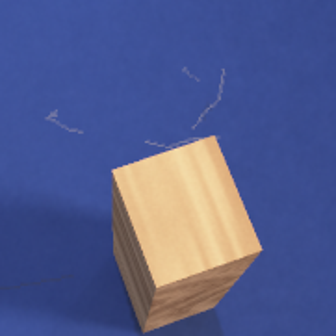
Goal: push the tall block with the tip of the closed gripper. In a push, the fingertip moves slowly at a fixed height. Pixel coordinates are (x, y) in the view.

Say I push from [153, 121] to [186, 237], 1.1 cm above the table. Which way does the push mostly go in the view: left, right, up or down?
down

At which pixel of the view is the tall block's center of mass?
[172, 251]

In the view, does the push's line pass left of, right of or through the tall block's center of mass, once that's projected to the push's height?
Right of it

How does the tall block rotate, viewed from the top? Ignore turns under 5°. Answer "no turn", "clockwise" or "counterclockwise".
clockwise
